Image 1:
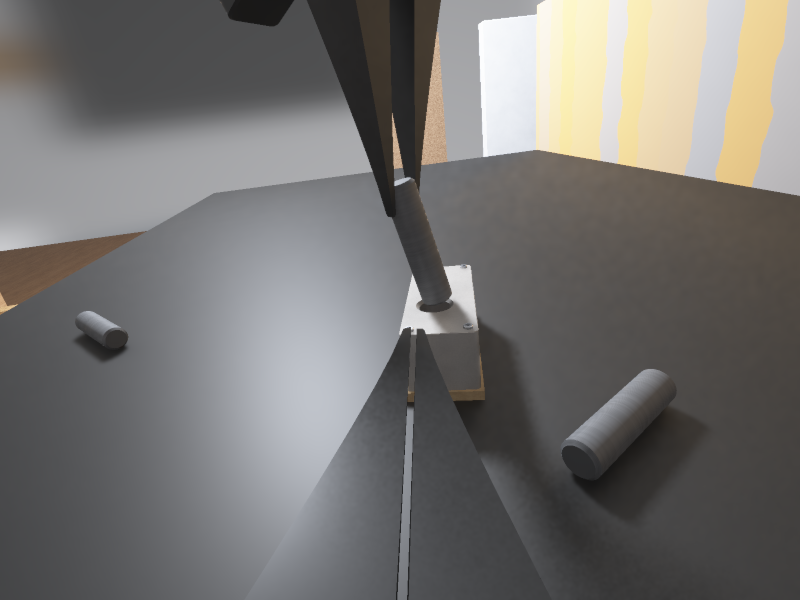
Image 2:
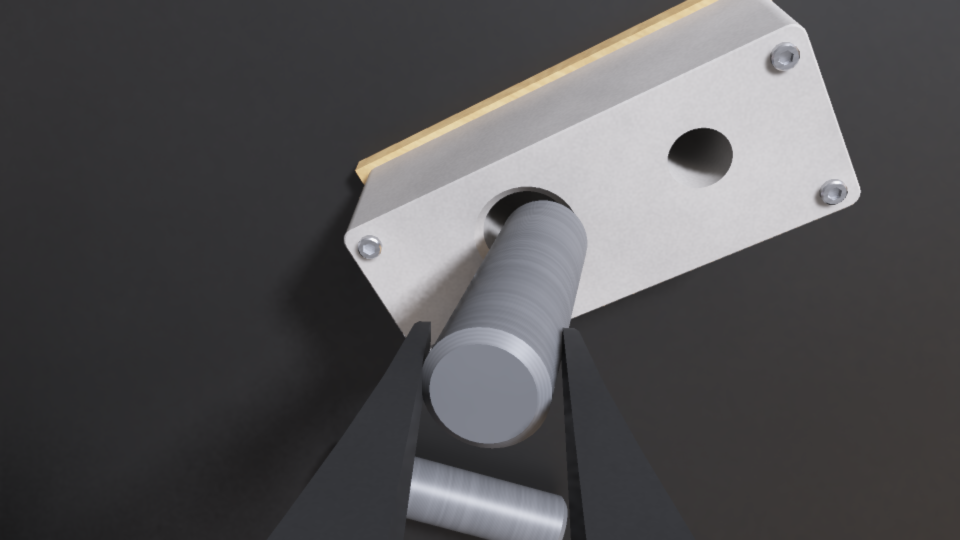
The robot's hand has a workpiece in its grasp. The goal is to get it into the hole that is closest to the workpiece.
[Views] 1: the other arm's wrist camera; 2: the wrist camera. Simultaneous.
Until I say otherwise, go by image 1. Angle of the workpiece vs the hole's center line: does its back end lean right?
no

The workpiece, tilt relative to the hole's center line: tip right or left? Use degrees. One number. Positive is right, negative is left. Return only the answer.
13

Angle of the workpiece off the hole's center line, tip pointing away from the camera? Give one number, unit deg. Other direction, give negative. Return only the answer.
2

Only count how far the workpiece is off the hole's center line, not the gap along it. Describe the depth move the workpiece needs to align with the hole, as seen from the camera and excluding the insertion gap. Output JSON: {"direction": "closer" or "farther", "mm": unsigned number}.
{"direction": "closer", "mm": 3}

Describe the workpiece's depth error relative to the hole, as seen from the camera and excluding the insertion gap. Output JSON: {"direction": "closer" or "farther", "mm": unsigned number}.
{"direction": "farther", "mm": 3}
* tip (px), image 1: (438, 299)
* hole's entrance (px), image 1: (434, 304)
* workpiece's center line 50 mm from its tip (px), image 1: (412, 227)
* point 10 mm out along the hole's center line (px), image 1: (433, 289)
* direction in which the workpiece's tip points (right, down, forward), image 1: [0.33, 0.85, 0.40]
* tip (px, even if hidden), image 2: (544, 240)
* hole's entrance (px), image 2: (526, 234)
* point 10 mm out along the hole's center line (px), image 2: (526, 255)
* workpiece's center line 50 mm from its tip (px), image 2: (511, 323)
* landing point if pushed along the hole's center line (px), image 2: (544, 236)
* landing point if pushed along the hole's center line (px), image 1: (438, 301)

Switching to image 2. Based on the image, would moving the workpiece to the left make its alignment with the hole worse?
No

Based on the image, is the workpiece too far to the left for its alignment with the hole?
No
